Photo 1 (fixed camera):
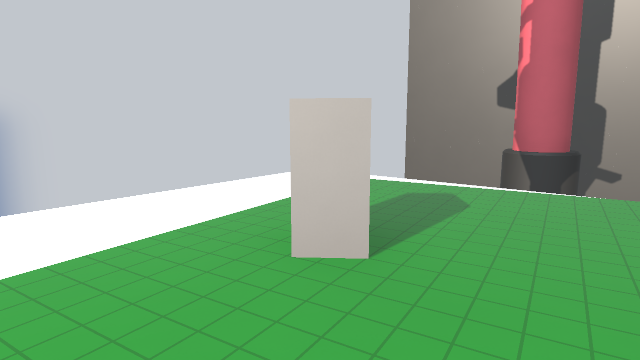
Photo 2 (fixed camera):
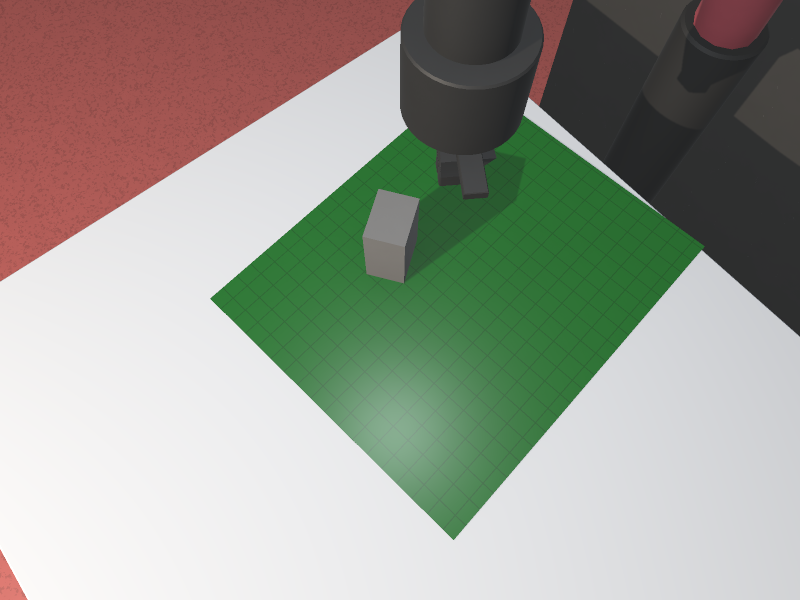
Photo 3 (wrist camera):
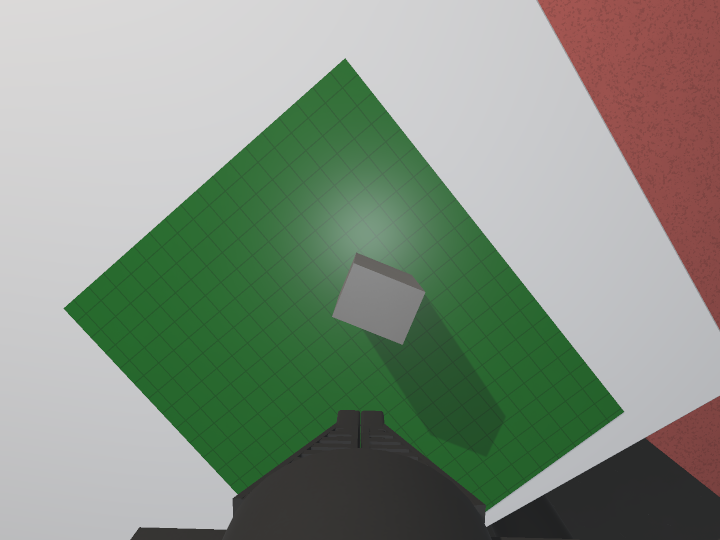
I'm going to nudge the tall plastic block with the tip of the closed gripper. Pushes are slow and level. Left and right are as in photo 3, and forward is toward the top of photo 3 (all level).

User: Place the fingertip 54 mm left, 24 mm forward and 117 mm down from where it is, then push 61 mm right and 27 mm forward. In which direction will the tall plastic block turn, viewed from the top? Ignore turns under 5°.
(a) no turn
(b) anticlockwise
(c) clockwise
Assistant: c
